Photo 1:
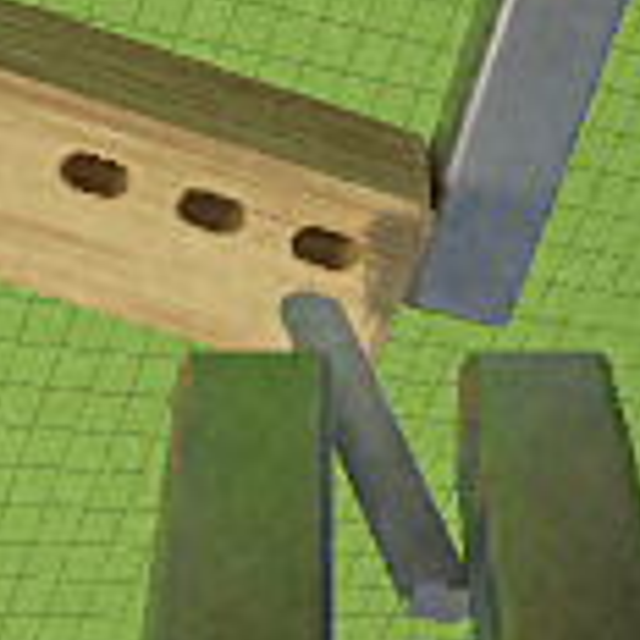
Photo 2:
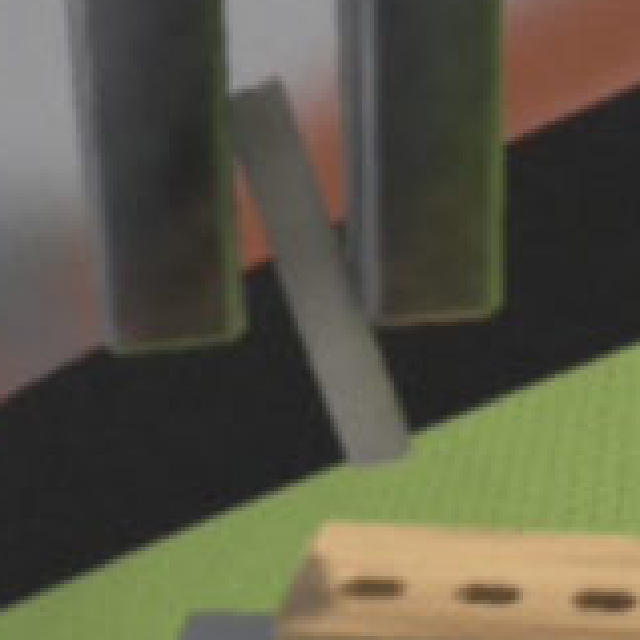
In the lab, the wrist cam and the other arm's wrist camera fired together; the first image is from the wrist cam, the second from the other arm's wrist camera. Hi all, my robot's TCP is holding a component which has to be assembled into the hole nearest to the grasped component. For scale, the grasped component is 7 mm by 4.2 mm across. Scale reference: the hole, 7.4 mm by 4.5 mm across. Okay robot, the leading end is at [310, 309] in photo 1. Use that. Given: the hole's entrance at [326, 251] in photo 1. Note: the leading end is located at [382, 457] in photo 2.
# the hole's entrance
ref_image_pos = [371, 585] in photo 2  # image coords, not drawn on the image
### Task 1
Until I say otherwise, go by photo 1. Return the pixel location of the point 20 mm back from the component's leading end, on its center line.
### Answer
[370, 443]
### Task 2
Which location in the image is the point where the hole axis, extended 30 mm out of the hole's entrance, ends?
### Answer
[320, 411]
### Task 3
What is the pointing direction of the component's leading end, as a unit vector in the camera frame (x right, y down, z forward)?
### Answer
[-0.28, -0.59, 0.76]
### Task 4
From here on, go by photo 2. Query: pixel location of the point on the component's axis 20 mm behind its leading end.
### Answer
[316, 278]
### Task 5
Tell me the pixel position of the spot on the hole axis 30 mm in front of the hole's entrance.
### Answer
[362, 326]
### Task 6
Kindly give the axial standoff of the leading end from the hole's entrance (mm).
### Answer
16.5 mm
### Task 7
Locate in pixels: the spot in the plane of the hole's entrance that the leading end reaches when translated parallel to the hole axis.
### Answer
[386, 596]
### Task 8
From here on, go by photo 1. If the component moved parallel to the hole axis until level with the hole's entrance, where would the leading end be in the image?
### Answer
[314, 228]
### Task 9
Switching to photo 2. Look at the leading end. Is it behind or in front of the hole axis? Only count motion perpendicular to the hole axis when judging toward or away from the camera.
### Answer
In front
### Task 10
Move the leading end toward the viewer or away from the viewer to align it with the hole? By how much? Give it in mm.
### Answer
Away, 2.5 mm
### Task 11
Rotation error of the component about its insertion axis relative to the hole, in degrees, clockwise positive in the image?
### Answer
+9.5
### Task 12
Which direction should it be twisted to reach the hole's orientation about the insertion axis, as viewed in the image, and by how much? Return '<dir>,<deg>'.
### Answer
counterclockwise,9.5
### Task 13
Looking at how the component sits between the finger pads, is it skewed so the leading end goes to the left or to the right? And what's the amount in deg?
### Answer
Right, 15.7°
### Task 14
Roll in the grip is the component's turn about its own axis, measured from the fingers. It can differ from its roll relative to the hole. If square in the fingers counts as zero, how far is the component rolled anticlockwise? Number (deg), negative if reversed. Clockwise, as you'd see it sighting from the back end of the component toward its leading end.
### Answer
-29.9
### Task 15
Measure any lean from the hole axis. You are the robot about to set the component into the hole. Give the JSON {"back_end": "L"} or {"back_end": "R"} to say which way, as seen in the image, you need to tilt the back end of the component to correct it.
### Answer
{"back_end": "R"}
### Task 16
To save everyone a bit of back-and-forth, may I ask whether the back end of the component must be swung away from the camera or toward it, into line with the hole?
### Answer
Toward
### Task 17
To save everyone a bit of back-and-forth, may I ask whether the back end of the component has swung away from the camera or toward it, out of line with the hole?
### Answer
Away
